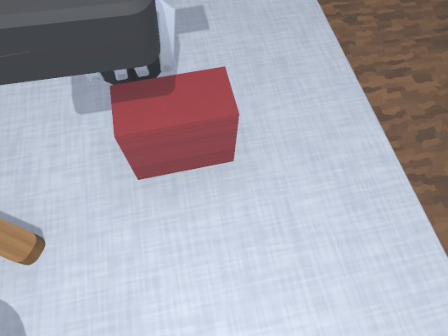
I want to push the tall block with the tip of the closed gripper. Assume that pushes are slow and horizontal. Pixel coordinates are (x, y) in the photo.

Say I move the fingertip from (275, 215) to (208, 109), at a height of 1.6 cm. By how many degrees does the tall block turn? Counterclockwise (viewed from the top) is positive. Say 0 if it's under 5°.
60
